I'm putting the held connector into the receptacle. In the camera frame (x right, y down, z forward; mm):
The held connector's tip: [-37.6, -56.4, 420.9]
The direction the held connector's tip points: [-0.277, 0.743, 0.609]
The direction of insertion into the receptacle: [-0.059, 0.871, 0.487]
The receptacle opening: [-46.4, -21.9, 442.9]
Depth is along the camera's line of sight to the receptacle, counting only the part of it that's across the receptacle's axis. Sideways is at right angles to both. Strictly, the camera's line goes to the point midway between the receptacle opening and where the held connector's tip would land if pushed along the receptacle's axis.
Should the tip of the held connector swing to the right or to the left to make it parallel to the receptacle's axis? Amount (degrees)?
12 degrees right
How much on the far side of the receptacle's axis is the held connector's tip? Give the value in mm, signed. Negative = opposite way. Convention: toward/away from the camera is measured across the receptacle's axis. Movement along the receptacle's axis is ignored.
-3
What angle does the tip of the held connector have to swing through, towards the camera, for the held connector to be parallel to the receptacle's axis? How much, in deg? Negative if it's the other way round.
11
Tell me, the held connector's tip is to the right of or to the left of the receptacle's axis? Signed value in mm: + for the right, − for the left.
6
